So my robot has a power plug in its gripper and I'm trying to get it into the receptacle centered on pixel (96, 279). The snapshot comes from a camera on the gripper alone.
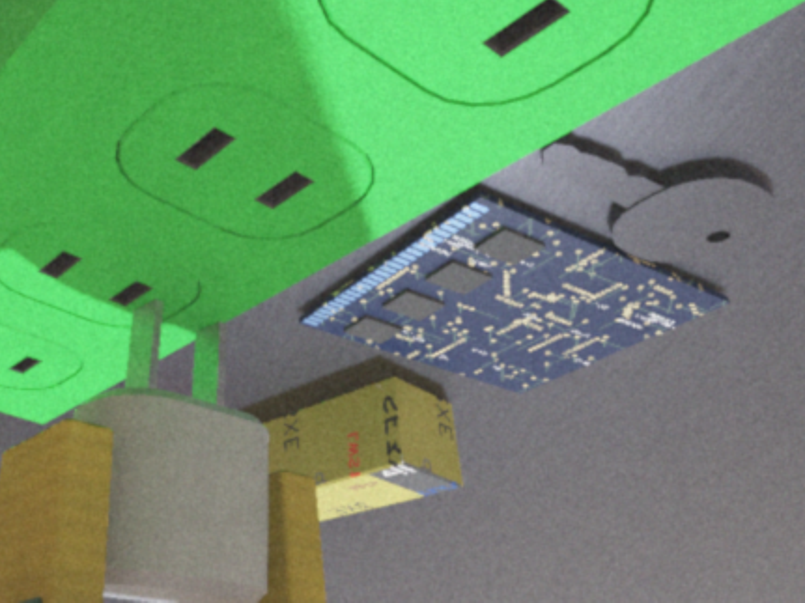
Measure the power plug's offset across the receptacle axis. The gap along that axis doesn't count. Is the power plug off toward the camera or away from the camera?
away from the camera
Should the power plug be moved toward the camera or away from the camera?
toward the camera
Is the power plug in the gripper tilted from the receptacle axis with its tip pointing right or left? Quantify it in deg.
Left, 1°
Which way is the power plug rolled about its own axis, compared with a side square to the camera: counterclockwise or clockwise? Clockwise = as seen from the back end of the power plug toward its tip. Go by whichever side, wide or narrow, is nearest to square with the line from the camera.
Clockwise
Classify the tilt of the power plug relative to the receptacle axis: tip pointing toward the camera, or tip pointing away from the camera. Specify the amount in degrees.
Toward, 5°
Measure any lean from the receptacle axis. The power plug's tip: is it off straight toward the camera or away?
Toward, by 5°.
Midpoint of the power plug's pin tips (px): (180, 315)
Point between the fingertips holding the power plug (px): (167, 464)
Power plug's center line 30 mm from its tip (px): (166, 517)
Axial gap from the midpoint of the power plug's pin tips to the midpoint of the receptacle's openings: 1 mm
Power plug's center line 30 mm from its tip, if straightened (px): (164, 512)
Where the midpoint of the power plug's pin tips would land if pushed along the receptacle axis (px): (181, 310)
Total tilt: 5°
